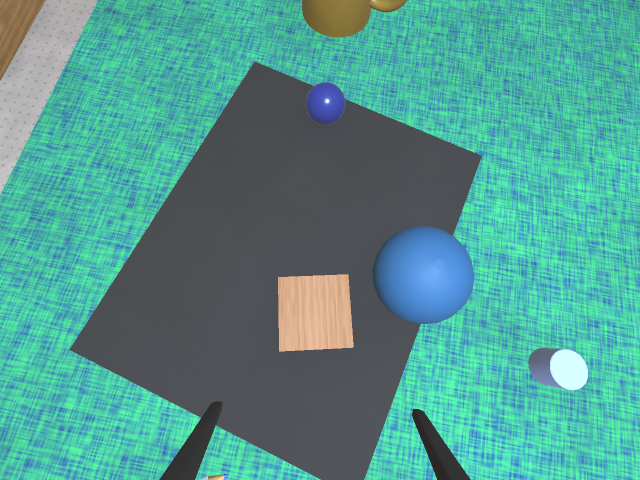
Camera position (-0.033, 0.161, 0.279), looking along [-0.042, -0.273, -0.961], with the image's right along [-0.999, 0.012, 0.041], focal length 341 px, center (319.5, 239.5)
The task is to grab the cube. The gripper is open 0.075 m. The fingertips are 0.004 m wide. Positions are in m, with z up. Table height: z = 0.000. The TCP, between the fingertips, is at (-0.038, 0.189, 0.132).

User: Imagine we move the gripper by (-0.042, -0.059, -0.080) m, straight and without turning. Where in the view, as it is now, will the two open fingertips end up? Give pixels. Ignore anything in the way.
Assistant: (319, 284) and (430, 289)

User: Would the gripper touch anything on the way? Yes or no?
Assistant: Yes

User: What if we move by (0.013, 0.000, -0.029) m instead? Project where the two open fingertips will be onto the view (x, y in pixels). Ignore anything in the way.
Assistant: (209, 394) and (367, 400)

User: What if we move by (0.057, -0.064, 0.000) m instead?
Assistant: (100, 247) and (273, 255)

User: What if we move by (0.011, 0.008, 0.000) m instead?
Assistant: (192, 428) and (386, 435)

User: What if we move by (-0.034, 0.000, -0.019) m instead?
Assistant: (307, 396) and (472, 402)

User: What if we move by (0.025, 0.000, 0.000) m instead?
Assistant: (157, 407) and (349, 414)

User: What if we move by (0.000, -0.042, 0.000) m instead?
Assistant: (229, 298) and (404, 306)

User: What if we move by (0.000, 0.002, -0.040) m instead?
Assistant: (240, 395) and (388, 401)
